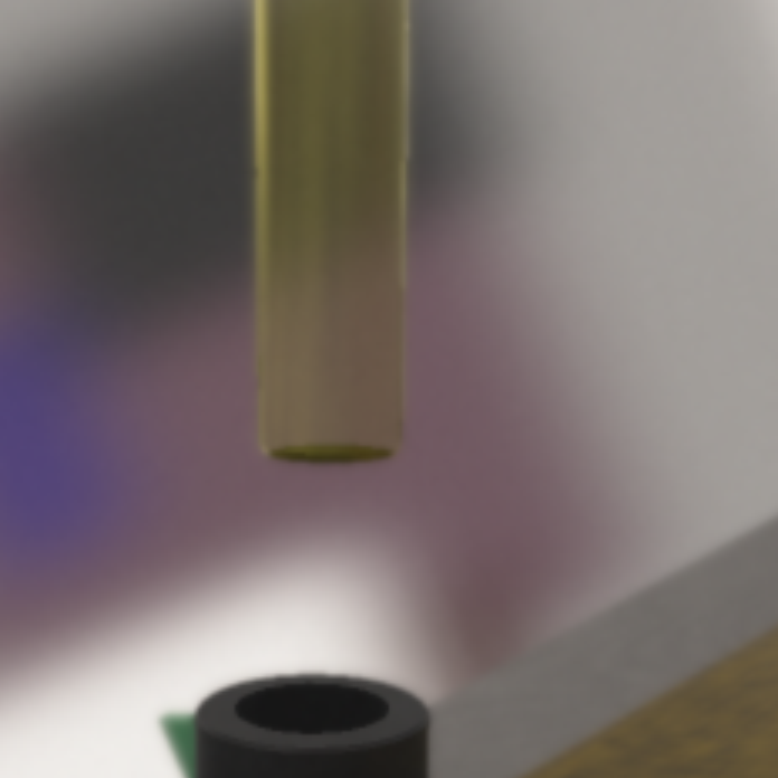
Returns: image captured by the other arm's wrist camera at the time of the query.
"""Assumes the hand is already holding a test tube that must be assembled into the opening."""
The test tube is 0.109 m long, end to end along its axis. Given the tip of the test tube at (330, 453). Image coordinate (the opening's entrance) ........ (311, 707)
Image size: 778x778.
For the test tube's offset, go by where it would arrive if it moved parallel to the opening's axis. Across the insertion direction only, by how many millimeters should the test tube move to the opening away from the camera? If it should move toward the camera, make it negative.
-5 mm
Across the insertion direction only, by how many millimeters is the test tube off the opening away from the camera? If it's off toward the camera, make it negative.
+5 mm
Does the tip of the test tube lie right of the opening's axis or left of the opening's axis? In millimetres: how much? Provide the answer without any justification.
2 mm right
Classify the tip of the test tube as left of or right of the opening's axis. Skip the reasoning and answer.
right
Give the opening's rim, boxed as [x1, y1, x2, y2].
[234, 683, 388, 733]
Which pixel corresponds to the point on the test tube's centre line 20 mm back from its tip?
(330, 233)
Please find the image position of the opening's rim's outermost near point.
(311, 733)
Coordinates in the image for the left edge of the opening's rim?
(234, 707)
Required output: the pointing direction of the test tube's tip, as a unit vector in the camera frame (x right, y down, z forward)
[0.00, 0.98, 0.21]
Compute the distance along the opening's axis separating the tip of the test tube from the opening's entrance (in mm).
23
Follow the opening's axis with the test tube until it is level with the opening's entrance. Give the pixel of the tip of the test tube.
(329, 690)
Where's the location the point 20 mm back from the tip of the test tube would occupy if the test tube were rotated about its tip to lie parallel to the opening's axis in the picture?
(330, 233)
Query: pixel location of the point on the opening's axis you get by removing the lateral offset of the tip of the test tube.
(311, 462)
